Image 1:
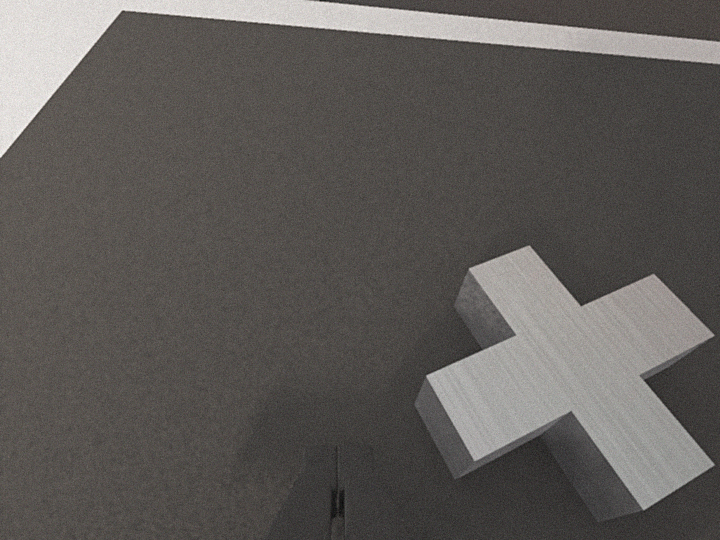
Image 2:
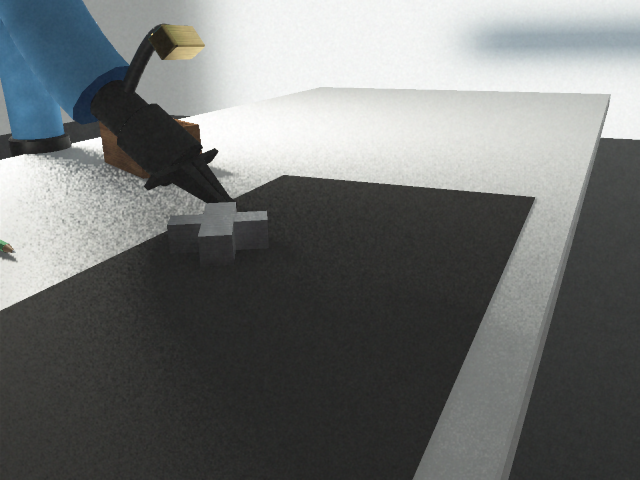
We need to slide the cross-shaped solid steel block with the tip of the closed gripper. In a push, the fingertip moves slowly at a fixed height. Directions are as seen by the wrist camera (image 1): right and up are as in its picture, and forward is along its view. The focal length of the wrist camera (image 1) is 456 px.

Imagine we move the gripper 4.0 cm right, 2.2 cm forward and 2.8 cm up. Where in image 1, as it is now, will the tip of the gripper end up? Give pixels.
[458, 353]

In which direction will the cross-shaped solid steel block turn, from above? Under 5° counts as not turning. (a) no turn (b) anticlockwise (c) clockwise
c
